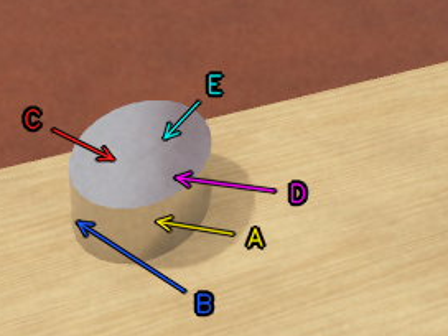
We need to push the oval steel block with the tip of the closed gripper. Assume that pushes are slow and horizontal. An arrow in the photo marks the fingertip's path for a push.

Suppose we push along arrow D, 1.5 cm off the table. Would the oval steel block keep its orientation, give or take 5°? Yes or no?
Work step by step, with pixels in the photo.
The push goes from (274, 191) to (176, 177).
In the photo, it goes mostly left.
The center of mass is at (142, 176).
The push's line passes through the center of mass.
Pushing left, through the center of mass, slides it with almost no turn.
Answer: Yes
